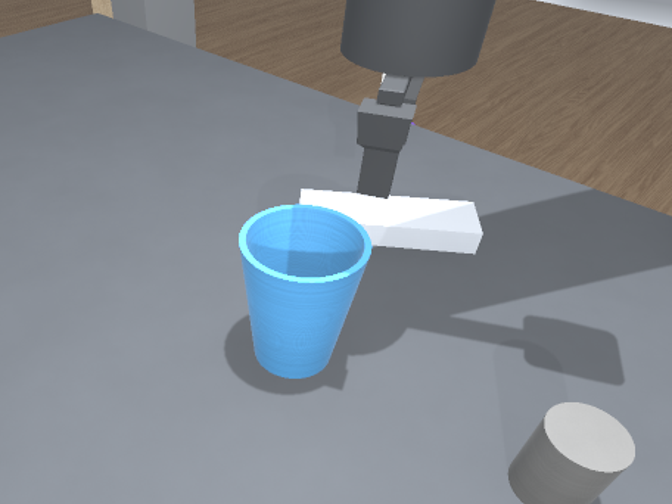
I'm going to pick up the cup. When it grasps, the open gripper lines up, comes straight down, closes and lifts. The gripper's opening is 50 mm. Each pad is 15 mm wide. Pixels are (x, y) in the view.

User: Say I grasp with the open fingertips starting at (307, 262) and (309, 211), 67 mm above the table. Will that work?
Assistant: Yes
